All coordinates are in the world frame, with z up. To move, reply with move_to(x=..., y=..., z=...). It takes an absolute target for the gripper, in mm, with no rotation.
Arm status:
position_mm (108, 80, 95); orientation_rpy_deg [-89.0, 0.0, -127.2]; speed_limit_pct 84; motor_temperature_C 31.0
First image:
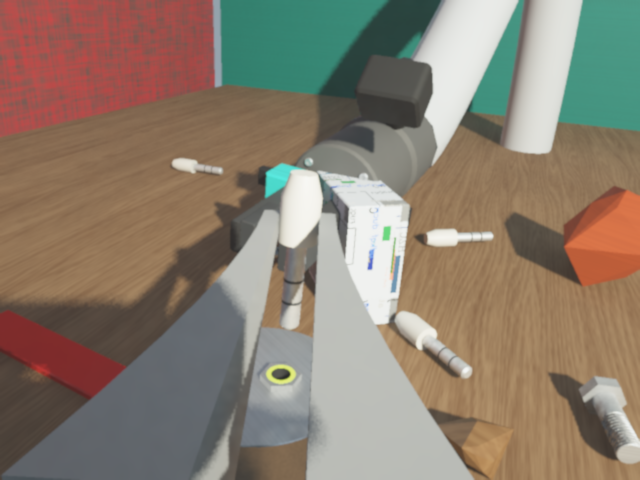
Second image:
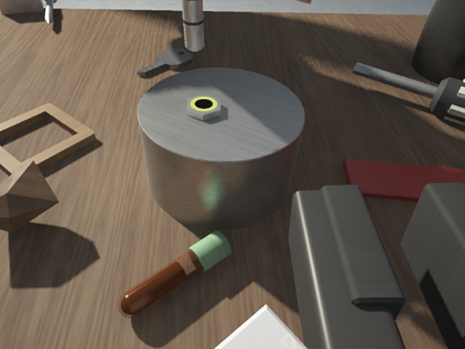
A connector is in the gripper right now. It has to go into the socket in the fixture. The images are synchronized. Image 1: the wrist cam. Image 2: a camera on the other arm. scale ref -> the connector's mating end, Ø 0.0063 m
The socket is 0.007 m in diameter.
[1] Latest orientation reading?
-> [-89.0, 0.0, -127.2]
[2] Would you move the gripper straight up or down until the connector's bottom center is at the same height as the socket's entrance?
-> move_to(x=108, y=80, z=74)
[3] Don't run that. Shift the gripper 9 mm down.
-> move_to(x=108, y=80, z=86)
